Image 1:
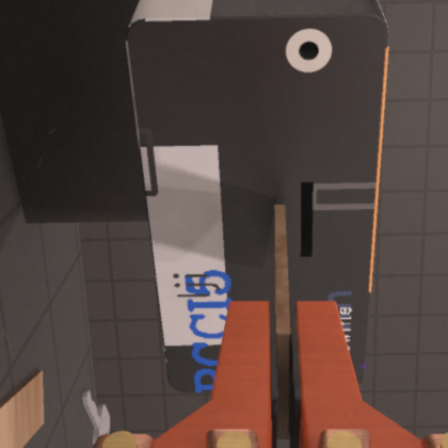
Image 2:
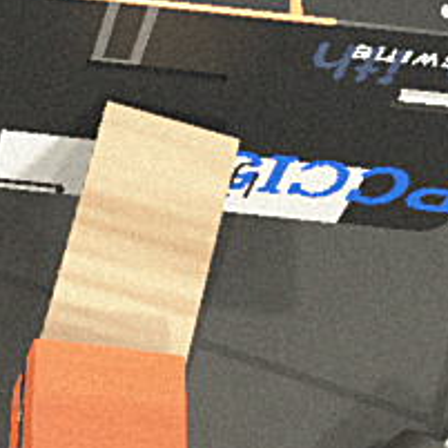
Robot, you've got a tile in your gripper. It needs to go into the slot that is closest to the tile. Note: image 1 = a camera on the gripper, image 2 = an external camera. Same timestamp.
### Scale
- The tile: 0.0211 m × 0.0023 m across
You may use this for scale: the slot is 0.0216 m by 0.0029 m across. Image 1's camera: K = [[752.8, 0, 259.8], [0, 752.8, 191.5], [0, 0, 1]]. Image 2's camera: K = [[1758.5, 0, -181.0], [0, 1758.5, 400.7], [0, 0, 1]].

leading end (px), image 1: (279, 246)
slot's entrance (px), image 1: (306, 220)
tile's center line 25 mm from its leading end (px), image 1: (280, 297)
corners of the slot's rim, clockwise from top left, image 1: (301, 182), (313, 181), (312, 257), (300, 257)
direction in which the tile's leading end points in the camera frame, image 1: [0.01, -0.36, 0.93]
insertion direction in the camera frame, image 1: [0.00, -0.53, 0.85]
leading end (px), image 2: (171, 123)
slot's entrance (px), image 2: (156, 72)
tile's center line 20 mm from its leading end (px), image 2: (143, 230)
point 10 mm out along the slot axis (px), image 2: (155, 127)
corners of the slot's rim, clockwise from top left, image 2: (87, 59), (228, 74), (223, 85), (84, 70)
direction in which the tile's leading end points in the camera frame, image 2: [0.29, -0.87, 0.40]
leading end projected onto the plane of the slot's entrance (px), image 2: (172, 99)
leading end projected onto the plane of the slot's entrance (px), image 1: (279, 235)

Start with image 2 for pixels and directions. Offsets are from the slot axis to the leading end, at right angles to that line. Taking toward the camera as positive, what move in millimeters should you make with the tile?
7 mm

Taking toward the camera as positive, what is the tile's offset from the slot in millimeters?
-7 mm

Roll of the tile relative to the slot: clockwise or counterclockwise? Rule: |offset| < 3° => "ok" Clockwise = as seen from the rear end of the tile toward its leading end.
ok

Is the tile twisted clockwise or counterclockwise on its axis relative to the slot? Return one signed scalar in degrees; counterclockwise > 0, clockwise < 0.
-1.3

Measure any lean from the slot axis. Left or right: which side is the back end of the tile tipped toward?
Left

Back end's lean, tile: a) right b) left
b
